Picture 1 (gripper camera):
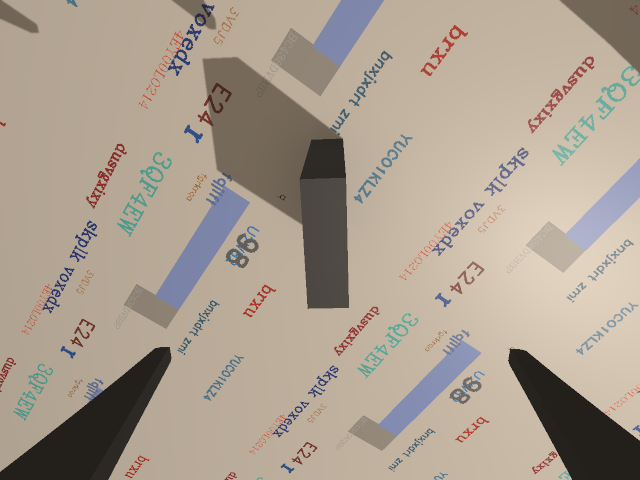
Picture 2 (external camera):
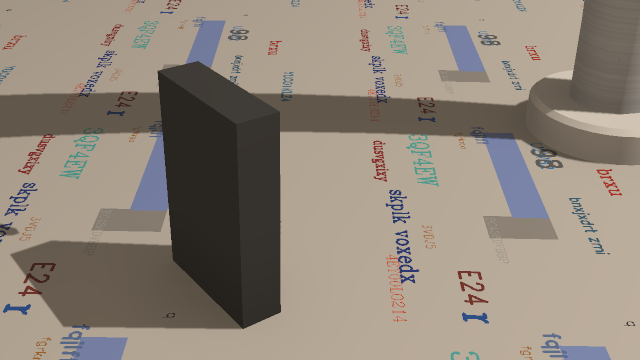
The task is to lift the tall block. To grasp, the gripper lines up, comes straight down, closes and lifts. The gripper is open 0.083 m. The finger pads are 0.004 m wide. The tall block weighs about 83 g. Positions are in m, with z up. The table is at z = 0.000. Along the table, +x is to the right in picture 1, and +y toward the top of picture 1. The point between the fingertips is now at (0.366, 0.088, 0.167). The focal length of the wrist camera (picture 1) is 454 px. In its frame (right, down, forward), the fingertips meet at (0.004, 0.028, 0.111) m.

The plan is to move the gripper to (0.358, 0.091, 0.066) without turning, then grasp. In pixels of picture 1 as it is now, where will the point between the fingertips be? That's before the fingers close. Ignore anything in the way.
(319, 210)

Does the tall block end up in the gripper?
Yes.
